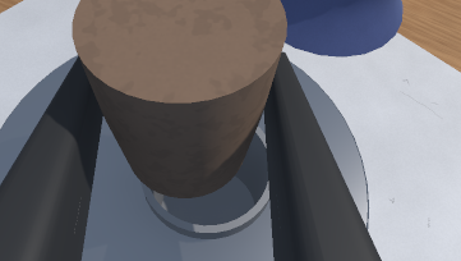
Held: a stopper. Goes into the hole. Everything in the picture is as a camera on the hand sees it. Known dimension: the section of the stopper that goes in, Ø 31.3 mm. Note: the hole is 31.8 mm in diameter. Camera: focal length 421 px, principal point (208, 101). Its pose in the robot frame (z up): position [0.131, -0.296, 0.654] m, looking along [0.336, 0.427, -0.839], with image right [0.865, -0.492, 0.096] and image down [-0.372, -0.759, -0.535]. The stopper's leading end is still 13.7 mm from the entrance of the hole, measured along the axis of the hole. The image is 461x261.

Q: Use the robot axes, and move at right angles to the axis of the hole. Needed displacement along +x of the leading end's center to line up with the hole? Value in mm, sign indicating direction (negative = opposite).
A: +5

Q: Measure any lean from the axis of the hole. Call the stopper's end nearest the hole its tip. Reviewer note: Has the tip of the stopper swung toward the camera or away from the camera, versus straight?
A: The tip has swung 3° toward the camera.

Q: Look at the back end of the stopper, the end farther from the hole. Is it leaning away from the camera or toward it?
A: Away

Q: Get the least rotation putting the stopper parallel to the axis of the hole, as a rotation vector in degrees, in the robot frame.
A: [2, -3, 0]

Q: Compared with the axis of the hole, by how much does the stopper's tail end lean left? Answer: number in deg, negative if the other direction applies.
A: -1

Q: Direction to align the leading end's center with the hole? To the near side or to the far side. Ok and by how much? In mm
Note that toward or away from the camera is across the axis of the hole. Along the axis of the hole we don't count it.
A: Far side, 1 mm

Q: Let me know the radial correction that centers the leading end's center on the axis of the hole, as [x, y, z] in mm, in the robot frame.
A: [4.6, -1.7, 0.5]
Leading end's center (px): (186, 141)
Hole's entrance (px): (207, 163)
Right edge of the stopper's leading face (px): (245, 139)
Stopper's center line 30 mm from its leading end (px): (182, 52)
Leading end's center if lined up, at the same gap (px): (207, 138)
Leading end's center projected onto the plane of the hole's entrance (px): (188, 166)
